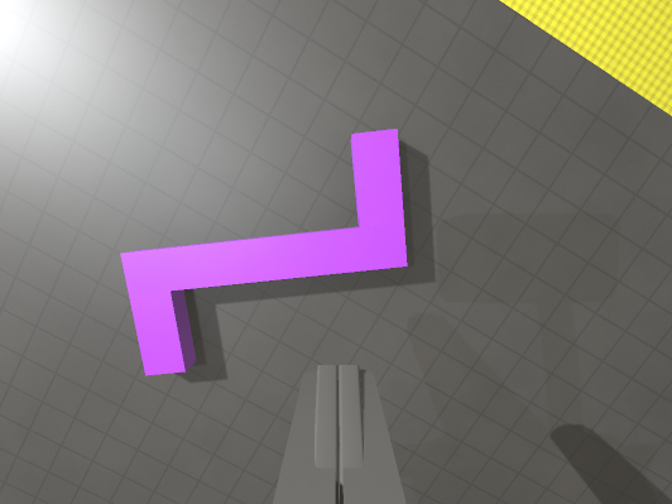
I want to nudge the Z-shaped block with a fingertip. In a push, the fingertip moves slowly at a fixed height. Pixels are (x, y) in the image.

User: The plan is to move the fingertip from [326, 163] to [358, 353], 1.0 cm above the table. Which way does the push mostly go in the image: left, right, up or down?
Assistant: down

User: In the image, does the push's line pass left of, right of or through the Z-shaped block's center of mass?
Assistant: Right of it

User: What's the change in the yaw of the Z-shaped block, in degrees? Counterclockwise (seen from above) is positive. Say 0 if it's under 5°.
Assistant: -44
